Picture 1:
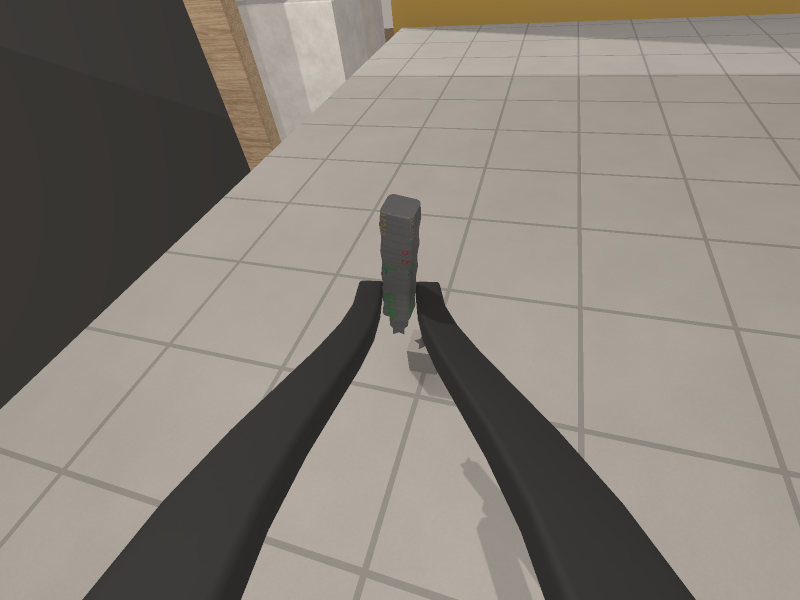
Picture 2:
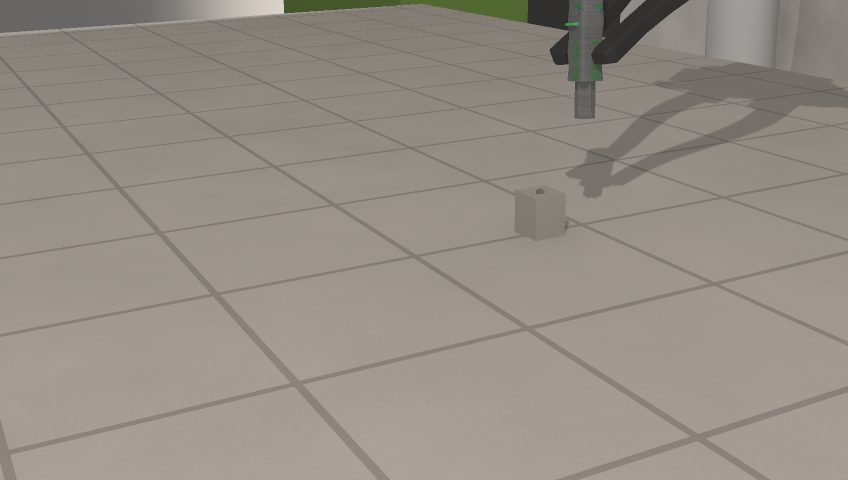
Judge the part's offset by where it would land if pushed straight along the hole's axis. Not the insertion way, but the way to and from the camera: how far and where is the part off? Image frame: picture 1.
9.7 mm too close to the camera

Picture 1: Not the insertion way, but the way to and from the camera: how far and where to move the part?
9.7 mm farther from the camera

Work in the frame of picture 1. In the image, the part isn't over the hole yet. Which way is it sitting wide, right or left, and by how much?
Left, 8.0 mm

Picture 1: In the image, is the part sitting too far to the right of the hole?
No

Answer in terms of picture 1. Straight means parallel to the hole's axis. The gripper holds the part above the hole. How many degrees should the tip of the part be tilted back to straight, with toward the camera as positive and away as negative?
+7°

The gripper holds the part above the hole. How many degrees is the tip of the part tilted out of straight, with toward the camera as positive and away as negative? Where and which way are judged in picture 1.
-7°

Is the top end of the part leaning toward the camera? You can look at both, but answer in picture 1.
Yes

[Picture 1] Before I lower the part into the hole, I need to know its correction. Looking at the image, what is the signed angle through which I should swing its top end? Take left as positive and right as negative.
6°
